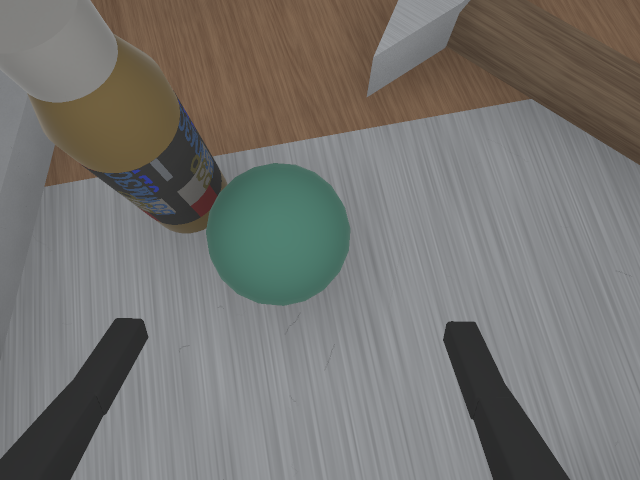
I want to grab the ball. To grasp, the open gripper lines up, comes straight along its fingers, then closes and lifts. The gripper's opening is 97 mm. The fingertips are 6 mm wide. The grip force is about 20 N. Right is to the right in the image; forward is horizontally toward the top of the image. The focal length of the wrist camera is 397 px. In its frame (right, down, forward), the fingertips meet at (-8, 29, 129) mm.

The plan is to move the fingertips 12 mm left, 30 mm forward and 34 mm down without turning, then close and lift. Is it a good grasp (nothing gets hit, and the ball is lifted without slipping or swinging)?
Yes

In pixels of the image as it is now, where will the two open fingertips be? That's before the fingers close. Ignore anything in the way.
(161, 260) and (386, 261)

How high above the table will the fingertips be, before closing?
25 mm
